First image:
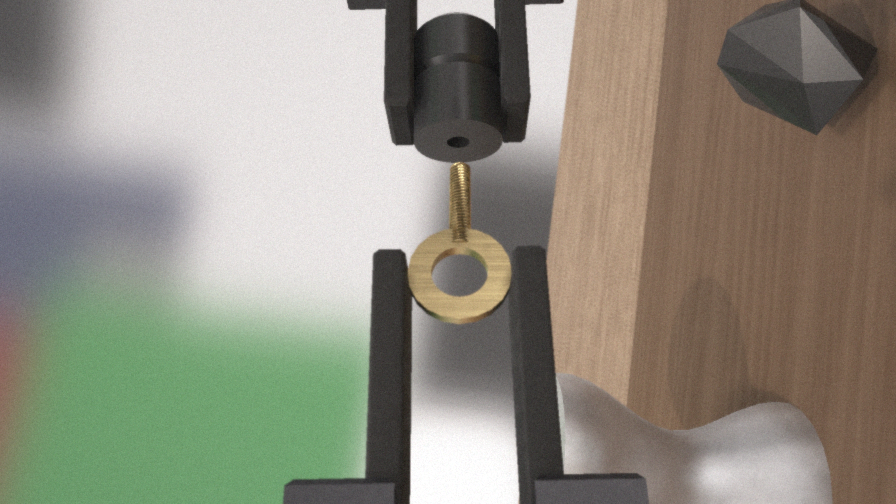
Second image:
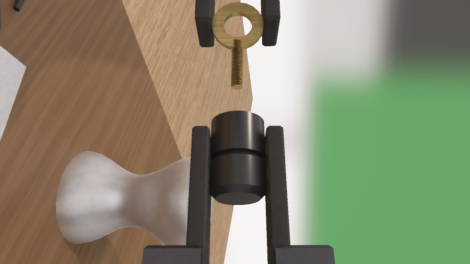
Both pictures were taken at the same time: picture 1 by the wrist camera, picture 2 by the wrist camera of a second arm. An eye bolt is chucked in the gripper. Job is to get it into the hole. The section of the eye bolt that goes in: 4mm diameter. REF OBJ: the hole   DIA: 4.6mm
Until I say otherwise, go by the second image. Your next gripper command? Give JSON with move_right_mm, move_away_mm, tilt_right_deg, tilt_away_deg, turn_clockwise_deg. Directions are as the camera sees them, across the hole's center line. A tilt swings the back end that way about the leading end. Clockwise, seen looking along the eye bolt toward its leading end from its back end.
{"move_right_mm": 0.3, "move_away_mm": 7.3, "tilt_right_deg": -1, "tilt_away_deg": 11, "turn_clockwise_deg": 0}
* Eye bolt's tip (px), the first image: (460, 168)
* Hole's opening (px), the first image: (458, 142)
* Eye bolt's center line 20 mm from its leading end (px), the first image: (459, 259)
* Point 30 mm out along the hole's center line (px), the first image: (461, 283)
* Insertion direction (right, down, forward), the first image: [-0.01, -0.94, 0.35]
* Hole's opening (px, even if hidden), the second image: (237, 123)
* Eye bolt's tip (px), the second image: (236, 87)
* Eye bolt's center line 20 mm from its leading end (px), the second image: (237, 33)
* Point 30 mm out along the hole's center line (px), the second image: (237, 51)
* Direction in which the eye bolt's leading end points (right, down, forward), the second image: [-0.02, 0.96, -0.27]
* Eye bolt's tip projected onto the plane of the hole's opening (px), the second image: (236, 112)
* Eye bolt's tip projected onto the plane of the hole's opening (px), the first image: (459, 123)
